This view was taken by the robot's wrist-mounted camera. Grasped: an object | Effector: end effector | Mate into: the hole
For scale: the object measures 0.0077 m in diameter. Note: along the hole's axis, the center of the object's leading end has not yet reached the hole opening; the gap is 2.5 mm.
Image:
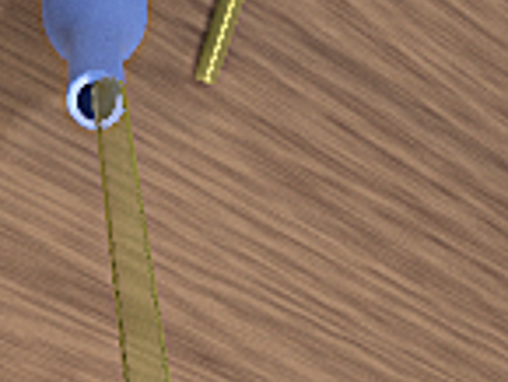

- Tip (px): (108, 91)
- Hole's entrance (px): (96, 101)
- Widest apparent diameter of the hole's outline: 40 px
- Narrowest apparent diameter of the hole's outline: 39 px
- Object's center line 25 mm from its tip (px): (116, 146)
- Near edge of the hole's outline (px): (95, 81)
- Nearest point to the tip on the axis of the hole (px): (96, 105)
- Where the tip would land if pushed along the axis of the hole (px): (108, 87)
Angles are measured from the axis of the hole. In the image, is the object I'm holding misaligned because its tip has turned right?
No
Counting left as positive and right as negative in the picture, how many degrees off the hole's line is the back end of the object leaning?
-3°
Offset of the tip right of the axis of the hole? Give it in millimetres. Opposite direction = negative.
2.9
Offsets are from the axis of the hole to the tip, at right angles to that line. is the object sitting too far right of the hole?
yes
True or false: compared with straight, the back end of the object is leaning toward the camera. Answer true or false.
false
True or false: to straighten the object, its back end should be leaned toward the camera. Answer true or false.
true
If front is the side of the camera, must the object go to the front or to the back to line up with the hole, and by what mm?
To the back, 3.2 mm.
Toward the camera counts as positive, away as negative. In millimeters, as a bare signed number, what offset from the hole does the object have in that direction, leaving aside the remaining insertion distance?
3.2
